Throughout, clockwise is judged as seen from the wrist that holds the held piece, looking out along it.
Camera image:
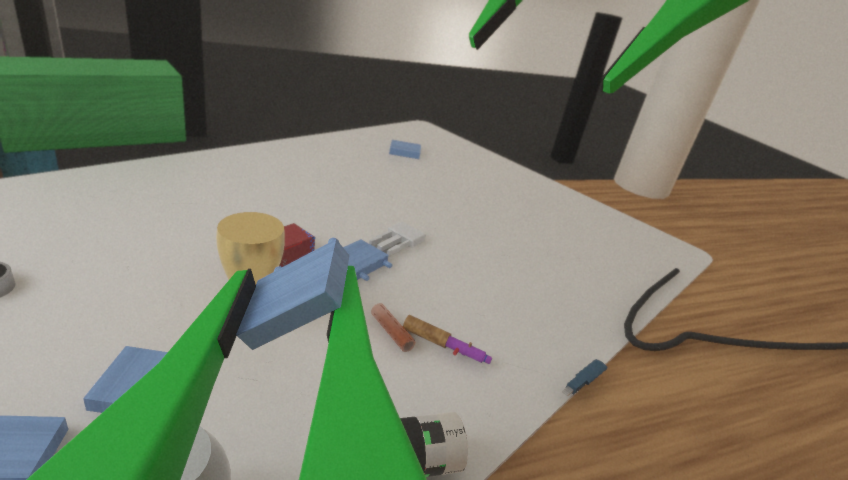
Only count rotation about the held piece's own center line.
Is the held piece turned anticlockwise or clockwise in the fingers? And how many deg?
Anticlockwise, 28°
